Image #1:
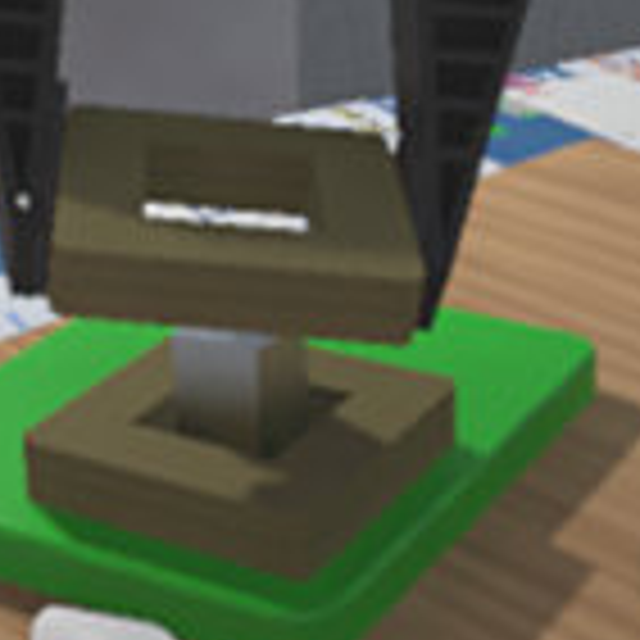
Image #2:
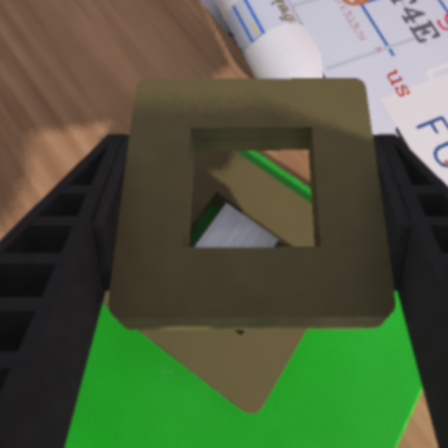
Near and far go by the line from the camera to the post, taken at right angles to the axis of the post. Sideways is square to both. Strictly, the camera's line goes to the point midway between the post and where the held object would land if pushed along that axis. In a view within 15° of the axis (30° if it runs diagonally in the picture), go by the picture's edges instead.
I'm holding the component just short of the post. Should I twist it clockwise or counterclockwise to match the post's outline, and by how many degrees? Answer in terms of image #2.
Clockwise, 34 degrees.

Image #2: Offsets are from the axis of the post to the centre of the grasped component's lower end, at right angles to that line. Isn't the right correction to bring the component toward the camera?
Yes

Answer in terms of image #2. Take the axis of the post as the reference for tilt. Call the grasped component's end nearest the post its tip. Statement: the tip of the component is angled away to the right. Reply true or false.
true

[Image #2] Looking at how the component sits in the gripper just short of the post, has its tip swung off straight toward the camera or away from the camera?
Its tip has swung 2° toward the camera.

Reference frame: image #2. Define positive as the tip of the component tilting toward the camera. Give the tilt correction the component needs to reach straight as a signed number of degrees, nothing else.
-2

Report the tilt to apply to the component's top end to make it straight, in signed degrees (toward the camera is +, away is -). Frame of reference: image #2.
+2°
